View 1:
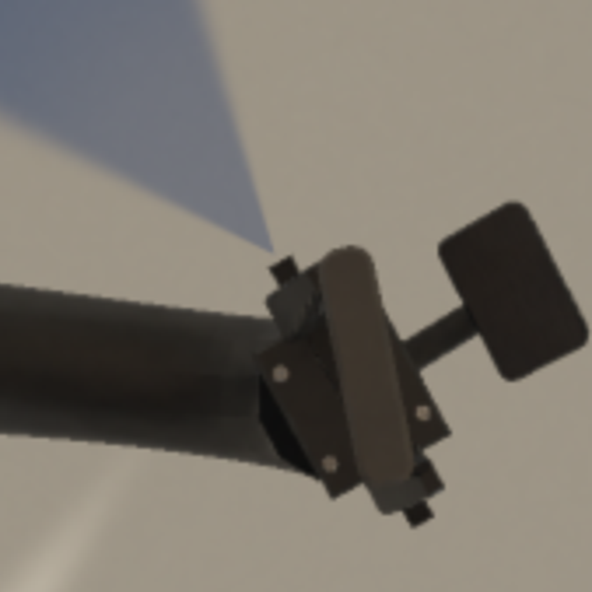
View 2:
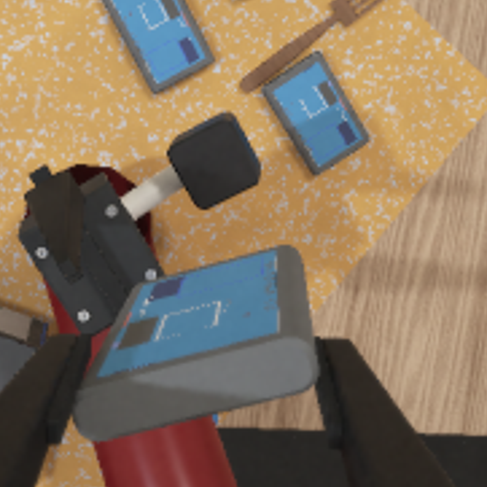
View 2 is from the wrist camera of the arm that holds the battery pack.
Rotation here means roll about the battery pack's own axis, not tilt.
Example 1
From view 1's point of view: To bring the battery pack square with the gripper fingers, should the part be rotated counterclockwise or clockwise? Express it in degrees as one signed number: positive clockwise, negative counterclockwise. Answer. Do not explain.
-17
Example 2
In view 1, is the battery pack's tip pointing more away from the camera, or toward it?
toward
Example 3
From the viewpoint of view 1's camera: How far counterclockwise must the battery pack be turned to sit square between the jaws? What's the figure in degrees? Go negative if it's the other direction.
17
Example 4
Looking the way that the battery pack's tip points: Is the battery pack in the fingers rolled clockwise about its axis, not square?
no
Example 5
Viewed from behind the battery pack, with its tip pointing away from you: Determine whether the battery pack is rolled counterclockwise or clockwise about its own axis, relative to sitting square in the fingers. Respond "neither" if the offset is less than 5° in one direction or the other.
counterclockwise
